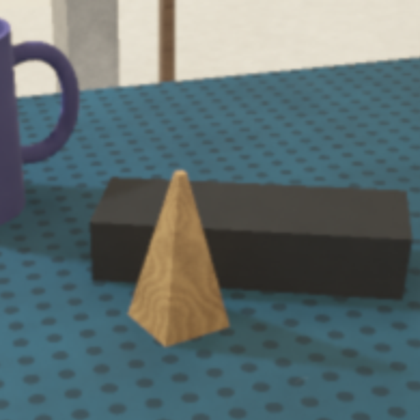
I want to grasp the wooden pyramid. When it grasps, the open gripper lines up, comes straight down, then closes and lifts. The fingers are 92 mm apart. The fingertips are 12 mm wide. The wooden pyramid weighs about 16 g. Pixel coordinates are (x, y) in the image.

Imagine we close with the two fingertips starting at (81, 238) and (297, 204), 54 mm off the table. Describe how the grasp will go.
The fingers miss it, and close on air.
